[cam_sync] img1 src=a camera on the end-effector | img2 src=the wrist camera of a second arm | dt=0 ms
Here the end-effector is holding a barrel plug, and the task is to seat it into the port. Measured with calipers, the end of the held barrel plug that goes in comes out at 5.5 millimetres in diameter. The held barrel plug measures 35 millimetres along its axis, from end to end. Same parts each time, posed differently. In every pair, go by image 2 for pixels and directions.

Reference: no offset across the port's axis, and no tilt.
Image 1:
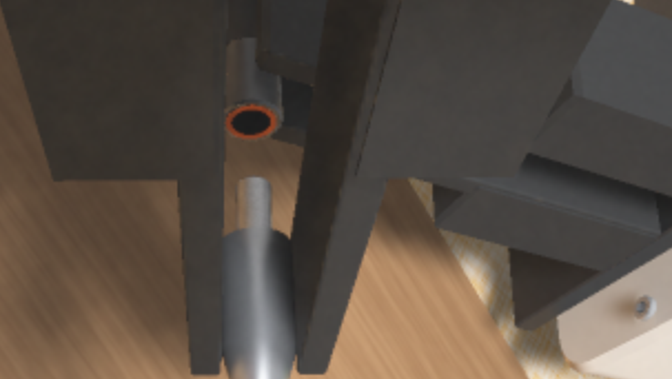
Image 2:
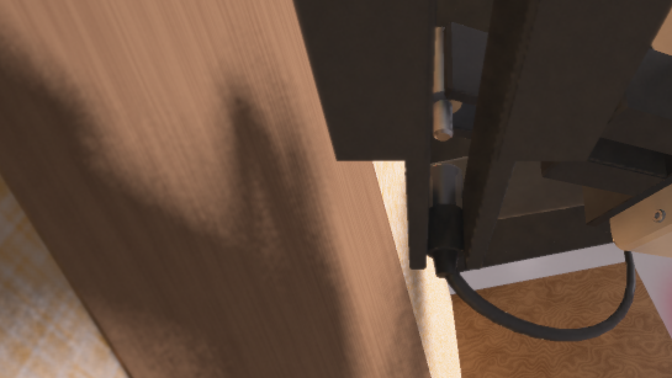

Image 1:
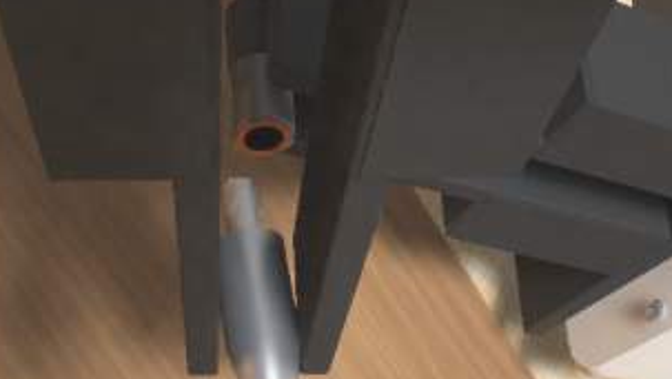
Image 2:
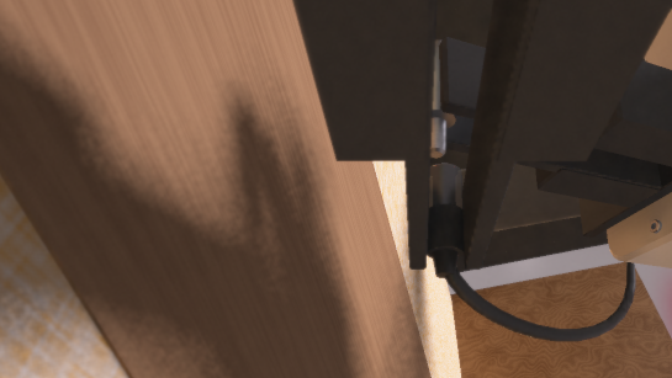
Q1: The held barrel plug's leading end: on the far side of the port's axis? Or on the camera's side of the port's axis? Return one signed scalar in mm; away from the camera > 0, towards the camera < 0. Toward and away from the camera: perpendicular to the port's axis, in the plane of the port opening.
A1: 3.8
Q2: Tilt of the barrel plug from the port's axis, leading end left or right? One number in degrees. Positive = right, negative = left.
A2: -2
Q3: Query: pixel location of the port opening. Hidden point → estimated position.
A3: (443, 172)

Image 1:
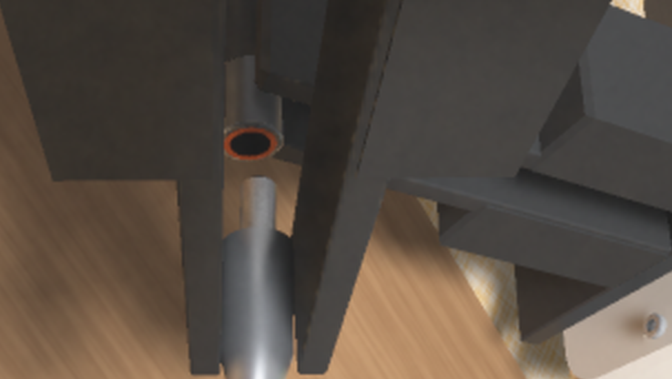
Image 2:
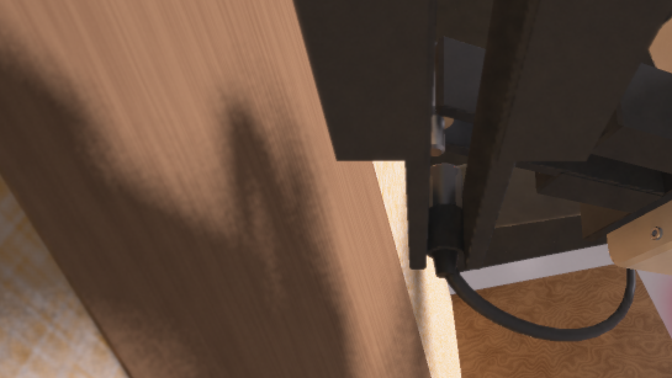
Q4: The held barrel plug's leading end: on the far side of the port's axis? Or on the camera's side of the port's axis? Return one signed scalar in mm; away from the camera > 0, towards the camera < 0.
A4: -2.3
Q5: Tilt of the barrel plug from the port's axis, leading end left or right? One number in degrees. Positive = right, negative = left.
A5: 0
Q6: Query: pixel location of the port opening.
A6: (443, 172)

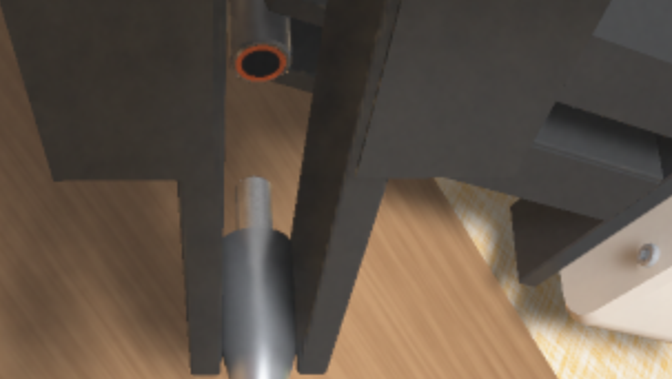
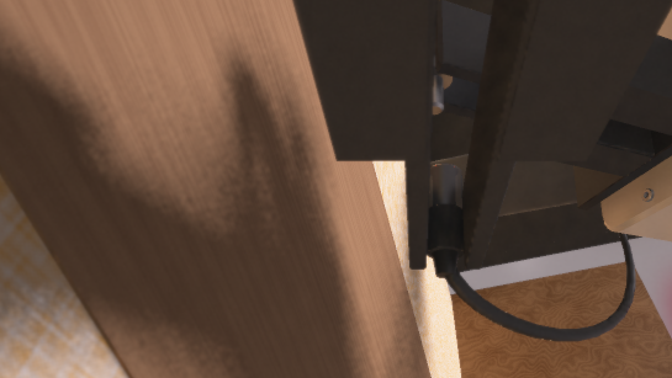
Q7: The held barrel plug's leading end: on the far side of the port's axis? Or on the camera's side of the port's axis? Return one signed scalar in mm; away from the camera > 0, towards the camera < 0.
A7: 1.3
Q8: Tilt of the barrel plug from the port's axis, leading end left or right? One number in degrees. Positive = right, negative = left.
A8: 0
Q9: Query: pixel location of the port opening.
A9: (443, 172)

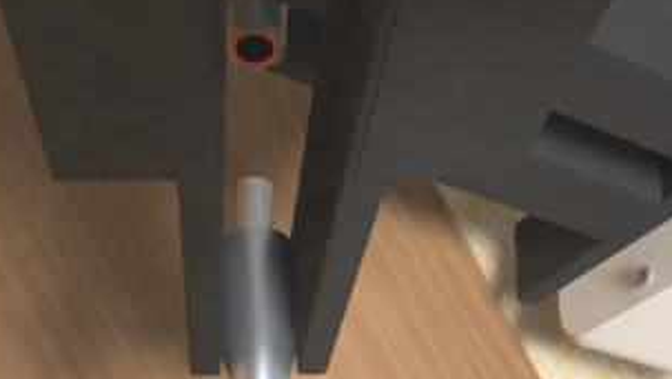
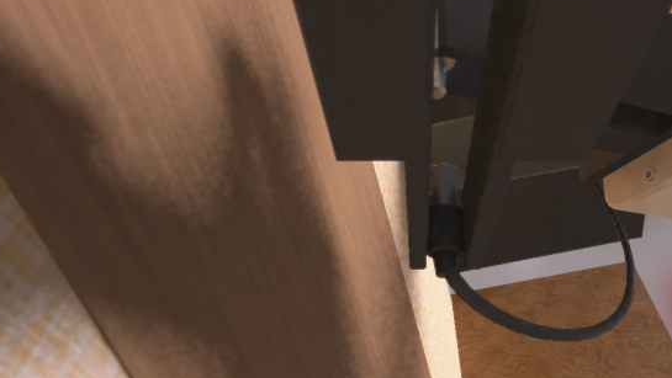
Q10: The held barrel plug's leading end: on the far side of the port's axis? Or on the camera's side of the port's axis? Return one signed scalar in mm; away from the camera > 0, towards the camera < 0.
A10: -1.4
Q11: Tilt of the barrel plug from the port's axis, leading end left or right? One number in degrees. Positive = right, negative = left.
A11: 0
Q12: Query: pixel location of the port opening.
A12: (443, 172)

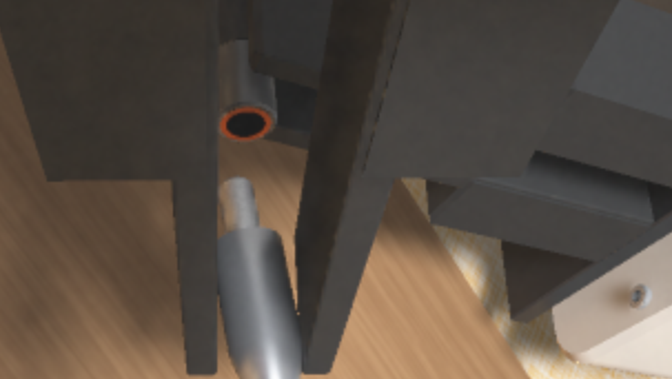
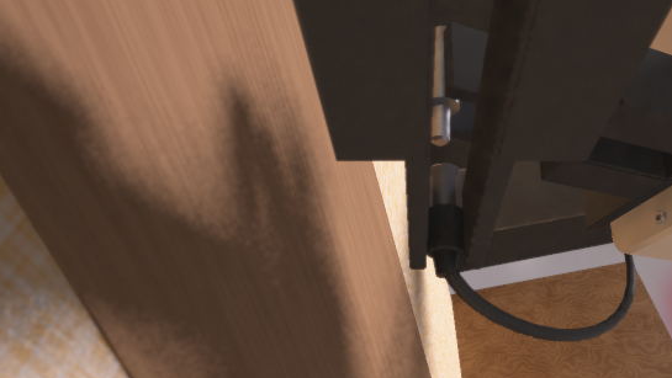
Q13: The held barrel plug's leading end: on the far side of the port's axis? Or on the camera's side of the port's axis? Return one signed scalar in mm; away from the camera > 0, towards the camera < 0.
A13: 2.3
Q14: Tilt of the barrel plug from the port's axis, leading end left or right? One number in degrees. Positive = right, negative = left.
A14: -2
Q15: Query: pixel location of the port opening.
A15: (443, 172)
